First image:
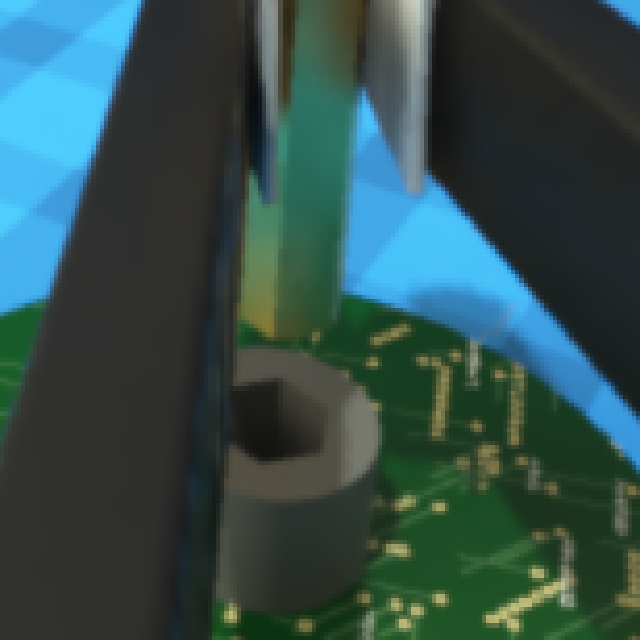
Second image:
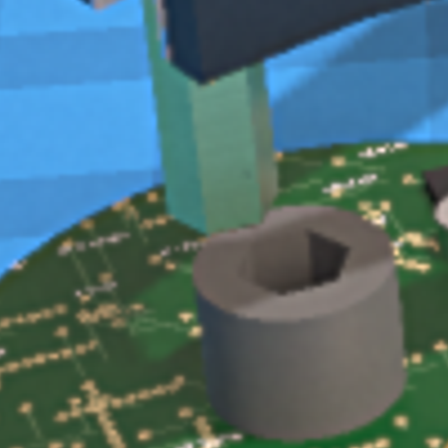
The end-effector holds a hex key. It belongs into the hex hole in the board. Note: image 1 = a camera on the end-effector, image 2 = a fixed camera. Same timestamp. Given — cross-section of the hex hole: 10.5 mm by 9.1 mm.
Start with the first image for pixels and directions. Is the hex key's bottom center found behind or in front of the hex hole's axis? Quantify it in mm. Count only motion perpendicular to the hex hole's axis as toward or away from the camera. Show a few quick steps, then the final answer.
The first image: bottom at (285, 308), hex hole at (271, 419)
The second image: bottom at (224, 208), hex hole at (293, 261)
Let g be the gap along the axis, d the offset away from the first image's camera, and s the offset to the right in the first image
s ≈ 0.5 mm
In the first image it looks 9.2 mm out along the axis: 0.73 g + 0.69 d = 9.2
In the second image it looks 5.3 mm out along the axis: 0.83 g - 0.19 d + 0.53 s = 5.3
Solving: g = 7.3 mm, d = 5.6 mm
Answer: Behind, 5.6 mm
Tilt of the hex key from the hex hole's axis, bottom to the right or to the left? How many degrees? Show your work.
Bottom at (285, 308)
20 mm back along its center line: (300, 110)
If it were straight, that would be at (300, 110)
The difference has a component of 0.0 px to the left
At about 12.97 px/mm, that's 0.0 / 12.97 = 0.0 mm
Its top leans asin(0.0 / 20) = 0° that way
Answer: 0 deg
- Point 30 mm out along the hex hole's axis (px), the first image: (293, 121)
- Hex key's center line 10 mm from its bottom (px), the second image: (213, 111)
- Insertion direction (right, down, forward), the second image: [0.04, 0.86, 0.52]
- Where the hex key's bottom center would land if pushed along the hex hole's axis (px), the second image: (232, 278)
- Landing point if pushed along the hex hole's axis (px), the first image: (280, 374)
